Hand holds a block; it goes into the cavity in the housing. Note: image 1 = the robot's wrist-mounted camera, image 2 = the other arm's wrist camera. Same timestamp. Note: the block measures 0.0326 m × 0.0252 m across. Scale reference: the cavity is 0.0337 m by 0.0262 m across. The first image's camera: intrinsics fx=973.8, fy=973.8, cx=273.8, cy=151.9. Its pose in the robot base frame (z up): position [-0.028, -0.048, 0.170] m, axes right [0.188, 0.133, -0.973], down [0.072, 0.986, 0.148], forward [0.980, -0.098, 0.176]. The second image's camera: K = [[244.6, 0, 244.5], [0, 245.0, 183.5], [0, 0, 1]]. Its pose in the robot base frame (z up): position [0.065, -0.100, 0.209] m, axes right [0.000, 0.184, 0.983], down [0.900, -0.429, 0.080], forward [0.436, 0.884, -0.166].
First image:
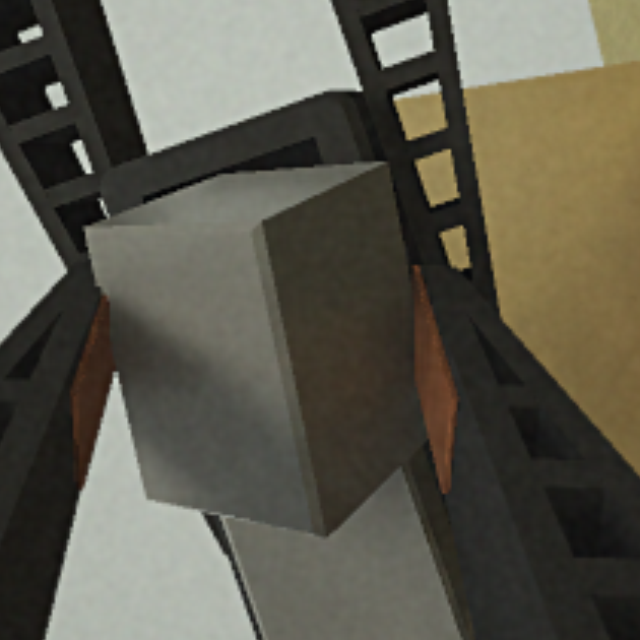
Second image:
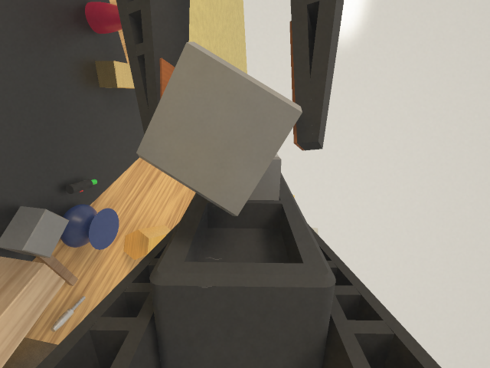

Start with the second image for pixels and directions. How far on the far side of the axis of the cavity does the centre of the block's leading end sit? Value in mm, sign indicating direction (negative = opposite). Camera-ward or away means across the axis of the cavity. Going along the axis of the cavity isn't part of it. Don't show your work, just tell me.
3

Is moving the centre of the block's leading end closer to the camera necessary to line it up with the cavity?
Yes

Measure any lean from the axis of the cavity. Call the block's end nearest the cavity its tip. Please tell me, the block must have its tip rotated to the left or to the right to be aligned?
To the right.

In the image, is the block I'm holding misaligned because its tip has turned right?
No

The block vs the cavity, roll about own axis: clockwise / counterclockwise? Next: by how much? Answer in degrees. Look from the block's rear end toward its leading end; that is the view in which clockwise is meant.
Clockwise, 11 degrees

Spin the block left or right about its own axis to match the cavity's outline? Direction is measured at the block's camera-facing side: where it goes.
Right

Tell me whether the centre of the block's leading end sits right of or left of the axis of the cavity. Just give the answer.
Left

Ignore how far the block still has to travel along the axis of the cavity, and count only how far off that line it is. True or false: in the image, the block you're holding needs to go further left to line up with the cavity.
False

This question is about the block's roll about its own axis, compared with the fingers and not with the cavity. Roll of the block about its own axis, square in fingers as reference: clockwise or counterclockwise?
Counterclockwise
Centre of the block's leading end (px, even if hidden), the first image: [328, 293]
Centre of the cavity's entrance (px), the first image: [266, 280]
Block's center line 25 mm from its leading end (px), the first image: [197, 375]
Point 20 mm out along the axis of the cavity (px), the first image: [238, 311]
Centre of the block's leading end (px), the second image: [208, 174]
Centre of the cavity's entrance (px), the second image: [244, 226]
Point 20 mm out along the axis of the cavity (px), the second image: [245, 156]
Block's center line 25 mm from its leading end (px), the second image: [254, 90]
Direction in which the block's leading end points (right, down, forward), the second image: [-0.50, 0.83, 0.25]
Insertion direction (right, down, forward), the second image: [-0.01, 0.95, 0.31]
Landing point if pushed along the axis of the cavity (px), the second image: [209, 222]
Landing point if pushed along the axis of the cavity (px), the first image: [339, 272]
